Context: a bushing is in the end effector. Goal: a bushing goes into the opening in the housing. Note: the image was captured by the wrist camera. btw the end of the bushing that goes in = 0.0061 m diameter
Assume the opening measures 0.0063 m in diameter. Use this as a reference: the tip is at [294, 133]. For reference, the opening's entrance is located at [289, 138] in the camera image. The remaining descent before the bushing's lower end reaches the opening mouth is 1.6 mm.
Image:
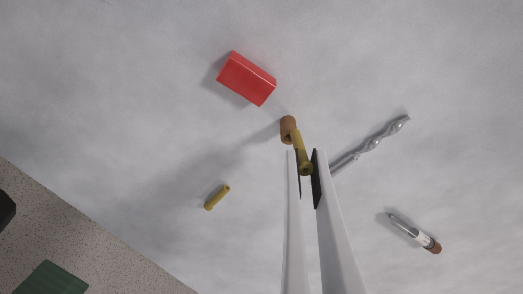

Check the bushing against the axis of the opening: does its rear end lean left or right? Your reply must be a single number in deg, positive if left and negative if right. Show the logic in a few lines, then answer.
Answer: Tip at [294, 133]
30 mm back along its center line: [305, 169]
If it were straight, that would be at [299, 169]
The difference has a component of 5.8 px right
At about 2.03 px/mm, that's 5.8 / 2.03 = 2.9 mm
Its rear end leans asin(2.9 / 30) = 6° that way, so its tip points left
Answer: -6
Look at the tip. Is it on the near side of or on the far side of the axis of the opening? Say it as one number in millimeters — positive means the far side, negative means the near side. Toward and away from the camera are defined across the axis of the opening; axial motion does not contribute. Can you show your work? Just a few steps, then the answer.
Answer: Tip at [294, 133], opening at [289, 138]
Gap along the axis ≈ 1.6 mm
Pushed straight in, it lands at [294, 131]
Its miss has a component of 6.3 px to the near side
Scale that way ≈ 1.33 px/mm
Offset = 6.3 / 1.33 = 4.7 mm
Answer: -4.7
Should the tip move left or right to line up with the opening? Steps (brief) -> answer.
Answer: Tip at [294, 133], opening at [289, 138]
Gap along the axis ≈ 1.6 mm
Pushed straight in, it lands at [294, 131]
Its miss has a component of 6.1 px right
Scale that way ≈ 1.69 px/mm
Offset = 6.1 / 1.69 = 3.6 mm
Answer: Left
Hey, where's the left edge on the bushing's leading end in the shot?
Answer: [289, 134]
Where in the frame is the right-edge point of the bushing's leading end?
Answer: [300, 132]
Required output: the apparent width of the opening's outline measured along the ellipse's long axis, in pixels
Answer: 11 px
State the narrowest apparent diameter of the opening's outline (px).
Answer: 8 px
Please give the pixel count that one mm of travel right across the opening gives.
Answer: 1.7
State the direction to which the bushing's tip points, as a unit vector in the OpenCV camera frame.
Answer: [-0.08, -0.64, 0.76]
